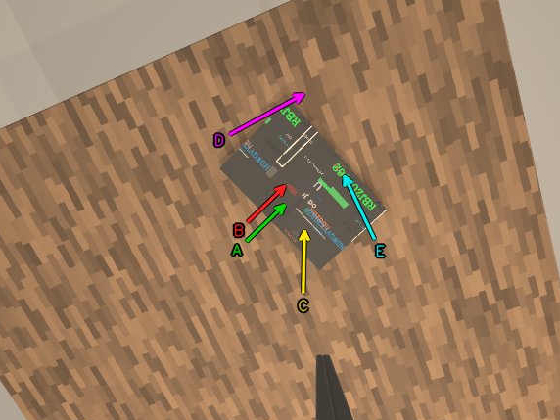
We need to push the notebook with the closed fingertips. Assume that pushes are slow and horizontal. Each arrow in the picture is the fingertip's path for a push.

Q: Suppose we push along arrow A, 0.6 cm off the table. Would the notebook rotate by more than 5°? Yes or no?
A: No
